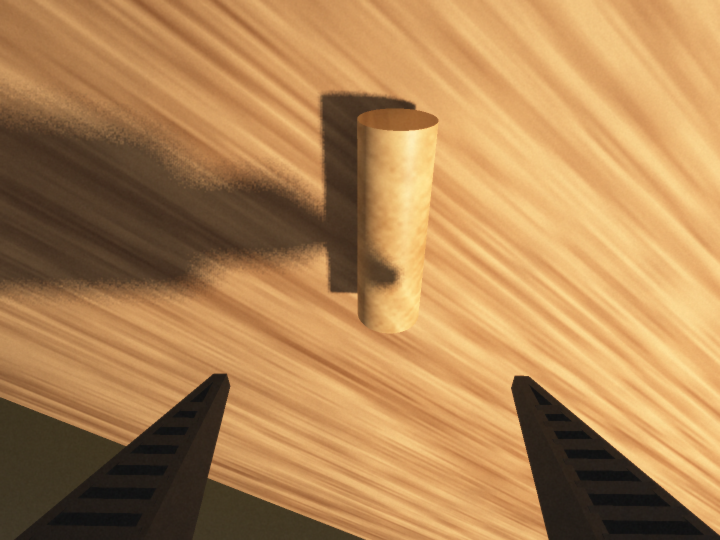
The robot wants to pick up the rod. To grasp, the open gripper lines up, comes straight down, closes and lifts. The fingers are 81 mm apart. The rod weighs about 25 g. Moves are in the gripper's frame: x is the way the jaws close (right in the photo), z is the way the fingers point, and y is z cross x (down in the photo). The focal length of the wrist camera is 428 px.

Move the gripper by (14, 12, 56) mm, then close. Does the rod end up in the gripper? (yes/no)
yes
